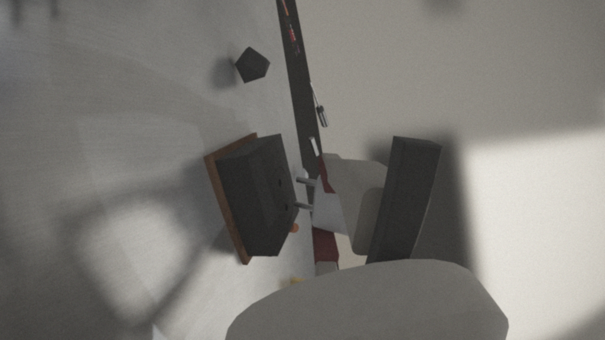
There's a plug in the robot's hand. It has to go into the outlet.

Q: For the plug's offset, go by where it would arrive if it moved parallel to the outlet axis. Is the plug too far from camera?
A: Yes
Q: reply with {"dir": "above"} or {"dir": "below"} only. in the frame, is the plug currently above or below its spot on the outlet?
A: {"dir": "above"}
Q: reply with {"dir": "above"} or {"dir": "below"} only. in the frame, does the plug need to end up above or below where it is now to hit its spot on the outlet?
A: {"dir": "below"}
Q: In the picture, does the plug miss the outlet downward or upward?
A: It misses upward in the picture.
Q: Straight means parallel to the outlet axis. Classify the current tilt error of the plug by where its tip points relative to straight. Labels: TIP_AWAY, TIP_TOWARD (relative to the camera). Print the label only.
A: TIP_AWAY
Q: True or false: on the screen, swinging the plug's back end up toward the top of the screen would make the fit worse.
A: False
